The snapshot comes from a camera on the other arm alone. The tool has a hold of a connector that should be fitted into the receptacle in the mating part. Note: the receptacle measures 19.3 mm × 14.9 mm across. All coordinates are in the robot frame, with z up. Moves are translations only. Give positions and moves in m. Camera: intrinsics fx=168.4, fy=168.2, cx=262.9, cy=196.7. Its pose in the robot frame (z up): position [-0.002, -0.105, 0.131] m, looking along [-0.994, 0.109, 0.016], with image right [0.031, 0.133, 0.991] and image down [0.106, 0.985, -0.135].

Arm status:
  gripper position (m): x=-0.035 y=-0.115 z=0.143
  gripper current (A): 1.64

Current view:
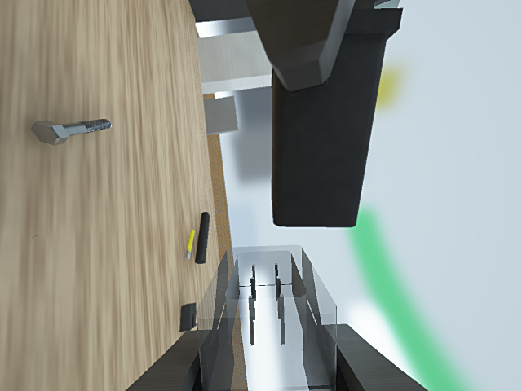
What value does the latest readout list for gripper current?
1.64 A

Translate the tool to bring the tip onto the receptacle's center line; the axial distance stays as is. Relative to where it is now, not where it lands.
x=0.000 y=-0.001 z=-0.009
